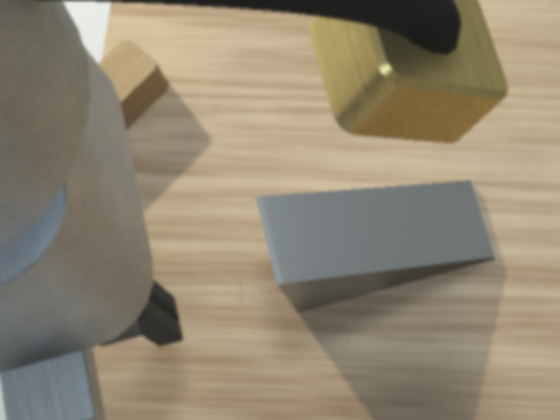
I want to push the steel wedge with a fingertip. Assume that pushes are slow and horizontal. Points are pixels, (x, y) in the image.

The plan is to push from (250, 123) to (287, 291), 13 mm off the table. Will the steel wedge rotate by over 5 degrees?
Yes
